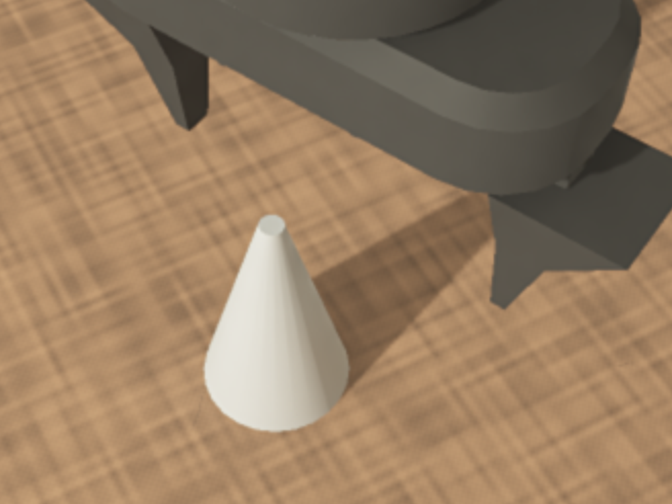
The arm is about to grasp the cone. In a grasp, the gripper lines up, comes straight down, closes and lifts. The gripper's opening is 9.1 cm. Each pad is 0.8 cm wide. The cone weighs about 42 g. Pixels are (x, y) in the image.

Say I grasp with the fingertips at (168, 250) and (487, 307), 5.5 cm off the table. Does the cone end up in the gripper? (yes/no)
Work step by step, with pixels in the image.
Way in: clear.
The fingers overlap it by 1.8 cm from their tips.
Width at the pads: 1.6 cm
Once gripped, the pads press on it about 15° from head-on.
Weight: about 42 g
Center of mass: (275, 330), 0.2 cm horizontally from the middle of where it's gripped
The pads can hold that.
Answer: yes
